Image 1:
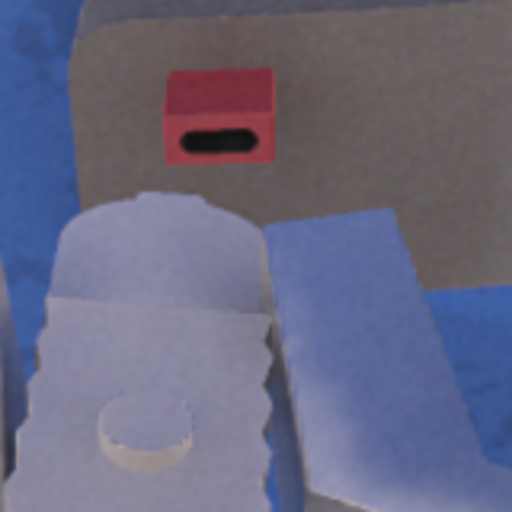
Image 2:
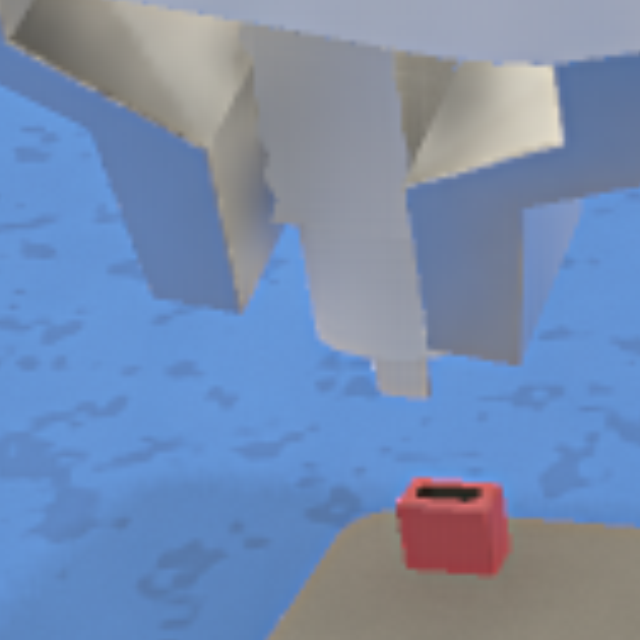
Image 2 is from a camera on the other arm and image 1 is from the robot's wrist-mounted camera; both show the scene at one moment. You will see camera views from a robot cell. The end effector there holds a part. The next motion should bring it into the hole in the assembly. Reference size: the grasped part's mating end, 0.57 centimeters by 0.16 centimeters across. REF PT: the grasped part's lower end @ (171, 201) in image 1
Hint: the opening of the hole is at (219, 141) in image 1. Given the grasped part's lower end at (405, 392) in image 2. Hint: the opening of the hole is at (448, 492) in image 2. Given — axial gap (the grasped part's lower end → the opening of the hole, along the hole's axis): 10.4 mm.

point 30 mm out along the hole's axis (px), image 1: (205, 372)
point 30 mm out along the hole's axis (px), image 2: (407, 220)
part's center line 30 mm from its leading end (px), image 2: (360, 109)
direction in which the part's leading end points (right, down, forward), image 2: [0.02, 0.82, 0.57]
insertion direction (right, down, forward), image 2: [0.02, 0.82, 0.57]
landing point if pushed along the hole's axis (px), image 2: (420, 483)
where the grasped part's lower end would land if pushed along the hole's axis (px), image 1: (178, 130)
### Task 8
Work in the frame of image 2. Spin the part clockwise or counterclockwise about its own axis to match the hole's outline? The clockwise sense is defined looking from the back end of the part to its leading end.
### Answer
counterclockwise
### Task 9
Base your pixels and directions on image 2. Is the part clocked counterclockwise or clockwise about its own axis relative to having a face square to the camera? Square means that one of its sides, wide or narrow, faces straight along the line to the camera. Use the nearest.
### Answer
clockwise
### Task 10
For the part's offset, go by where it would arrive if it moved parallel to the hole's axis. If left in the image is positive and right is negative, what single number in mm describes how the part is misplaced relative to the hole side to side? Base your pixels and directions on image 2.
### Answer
+2.6 mm
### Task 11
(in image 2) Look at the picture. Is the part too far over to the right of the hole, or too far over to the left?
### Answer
left
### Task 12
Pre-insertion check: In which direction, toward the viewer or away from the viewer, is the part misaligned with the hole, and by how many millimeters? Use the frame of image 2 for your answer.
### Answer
Away from the viewer, 2.6 mm
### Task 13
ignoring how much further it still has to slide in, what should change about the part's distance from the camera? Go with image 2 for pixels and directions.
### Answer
make it closer
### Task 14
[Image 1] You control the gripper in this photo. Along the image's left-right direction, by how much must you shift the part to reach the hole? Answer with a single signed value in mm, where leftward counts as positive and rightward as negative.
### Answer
-3.6 mm
